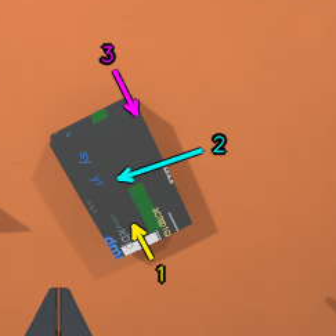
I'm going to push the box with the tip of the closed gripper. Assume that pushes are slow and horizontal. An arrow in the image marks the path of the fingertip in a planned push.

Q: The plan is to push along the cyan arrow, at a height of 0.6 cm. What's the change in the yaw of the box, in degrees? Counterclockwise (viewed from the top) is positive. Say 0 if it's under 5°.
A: 0
